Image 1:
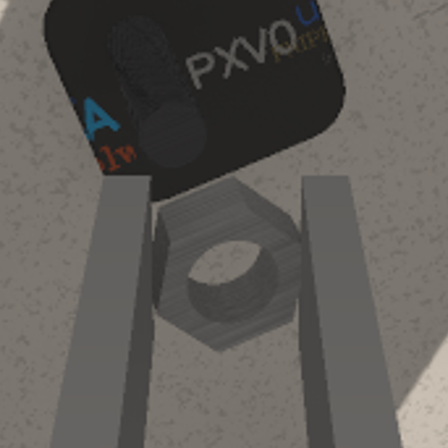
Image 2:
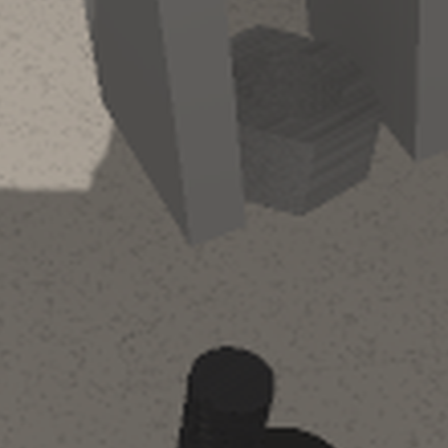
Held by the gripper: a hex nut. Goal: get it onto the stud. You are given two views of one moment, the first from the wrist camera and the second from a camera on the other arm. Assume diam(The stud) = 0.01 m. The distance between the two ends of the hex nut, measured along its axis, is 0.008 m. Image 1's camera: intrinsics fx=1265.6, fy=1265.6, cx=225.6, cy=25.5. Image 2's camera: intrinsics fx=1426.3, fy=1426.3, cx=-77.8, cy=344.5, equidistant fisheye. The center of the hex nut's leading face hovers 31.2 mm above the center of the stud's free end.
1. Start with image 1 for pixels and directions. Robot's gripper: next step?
It's lined up and straight, so guide it straight on.
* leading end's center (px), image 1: (218, 244)
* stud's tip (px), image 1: (174, 137)
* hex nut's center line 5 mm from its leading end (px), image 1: (226, 266)
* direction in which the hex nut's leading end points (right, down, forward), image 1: [-0.20, -0.34, 0.92]
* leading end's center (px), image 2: (273, 153)
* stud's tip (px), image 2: (233, 377)
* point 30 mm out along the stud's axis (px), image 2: (272, 165)
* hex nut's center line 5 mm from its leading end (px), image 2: (281, 112)
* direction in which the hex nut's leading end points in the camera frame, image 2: [0.02, 0.68, 0.73]
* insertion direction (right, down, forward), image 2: [0.03, 0.68, 0.73]
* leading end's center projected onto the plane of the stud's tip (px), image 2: (232, 375)
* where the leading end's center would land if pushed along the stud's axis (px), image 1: (174, 135)
